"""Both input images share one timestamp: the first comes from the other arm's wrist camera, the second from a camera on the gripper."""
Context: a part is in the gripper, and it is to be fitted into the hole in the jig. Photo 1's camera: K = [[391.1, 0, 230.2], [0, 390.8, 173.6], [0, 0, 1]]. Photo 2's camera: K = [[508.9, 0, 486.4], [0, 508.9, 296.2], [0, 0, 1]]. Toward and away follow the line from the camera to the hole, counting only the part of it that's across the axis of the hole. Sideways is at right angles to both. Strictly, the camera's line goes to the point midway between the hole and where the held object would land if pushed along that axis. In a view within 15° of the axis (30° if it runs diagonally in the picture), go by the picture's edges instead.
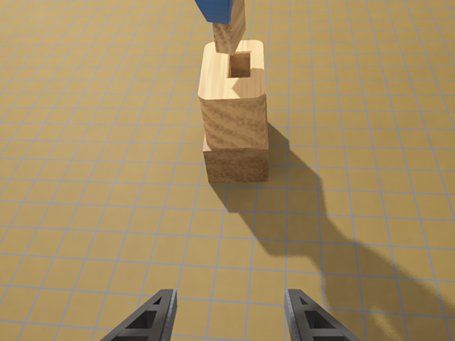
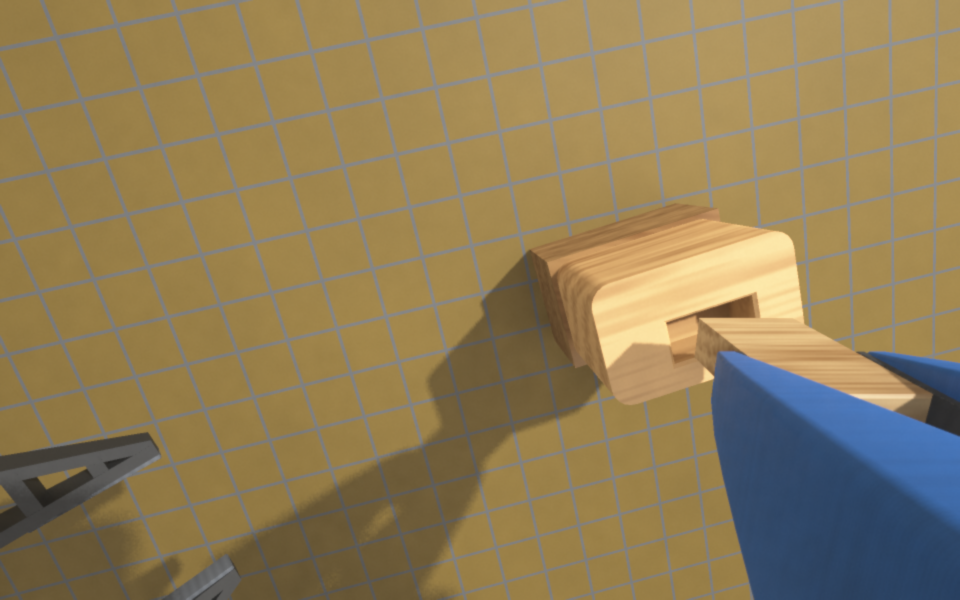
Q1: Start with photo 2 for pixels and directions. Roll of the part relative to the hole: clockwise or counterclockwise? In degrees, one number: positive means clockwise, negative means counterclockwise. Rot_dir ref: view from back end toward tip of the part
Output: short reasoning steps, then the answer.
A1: Across its tip, its midline runs from [739, 354] to [744, 319]
Matched to the hole, that would run from [744, 353] to [739, 320]
So it's rolled about 16° clockwise
Final answer: 16

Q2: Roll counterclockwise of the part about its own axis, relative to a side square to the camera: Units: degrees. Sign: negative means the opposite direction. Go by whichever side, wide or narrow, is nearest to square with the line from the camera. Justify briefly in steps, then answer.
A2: Across its tip, its midline runs from [739, 354] to [744, 319]
Square to the camera, that would run from [729, 351] to [755, 322]
So it's rolled about 35° counterclockwise
Final answer: 35

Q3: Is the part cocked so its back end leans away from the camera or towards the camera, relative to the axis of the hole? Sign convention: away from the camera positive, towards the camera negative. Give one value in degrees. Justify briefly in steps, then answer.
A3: Tip at [742, 337]
10 mm back along its center line: [762, 352]
If it were straight, that would be at [767, 350]
The difference has a component of 2.9 px towards the camera
At about 3.69 px/mm, that's 2.9 / 3.69 = 0.8 mm
Its back end leans asin(0.8 / 10) = 5° that way, so its tip points away from the camera
Final answer: -5

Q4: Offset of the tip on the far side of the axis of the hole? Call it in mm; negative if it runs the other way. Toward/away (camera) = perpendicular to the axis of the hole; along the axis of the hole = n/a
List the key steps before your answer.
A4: Photo 2: tip at [742, 337], hole at [714, 330]
Photo 1: tip at [231, 41], hole at [239, 64]
Let g be the gap along the axis, d the offset away from photo 2's camera, and s the offset downward in photo 2
s ≈ -1.9 mm
In photo 2 it looks 6.3 mm out along the axis: 0.57 g + 0.82 d + 0.01 s = 6.3
In photo 1 it looks 12.9 mm out along the axis: 0.84 g + 0.37 d - 0.41 s = 12.9
Solving: g = 15.9 mm, d = -3.4 mm
Final answer: -3.4

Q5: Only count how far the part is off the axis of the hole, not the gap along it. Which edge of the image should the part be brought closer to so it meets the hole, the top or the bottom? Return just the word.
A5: bottom

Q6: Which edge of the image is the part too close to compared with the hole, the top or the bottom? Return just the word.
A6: top

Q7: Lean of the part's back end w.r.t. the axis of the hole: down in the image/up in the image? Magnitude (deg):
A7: 5 deg down
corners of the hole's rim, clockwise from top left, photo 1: [229, 52], [250, 51], [250, 76], [227, 77]
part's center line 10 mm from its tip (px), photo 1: [230, 26]
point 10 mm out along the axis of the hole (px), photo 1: [238, 49]
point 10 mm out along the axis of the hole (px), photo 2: [735, 341]
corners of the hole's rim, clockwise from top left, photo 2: [667, 323], [753, 295], [760, 337], [676, 365]
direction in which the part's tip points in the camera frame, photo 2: [0.00, -0.27, 0.96]
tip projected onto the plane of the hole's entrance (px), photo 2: [708, 319]
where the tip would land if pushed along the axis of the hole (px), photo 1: [233, 65]

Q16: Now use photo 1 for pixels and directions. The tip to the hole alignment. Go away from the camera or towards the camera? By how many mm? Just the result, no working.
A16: 1.0 mm away

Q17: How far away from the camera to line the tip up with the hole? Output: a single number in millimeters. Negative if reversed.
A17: 1.0
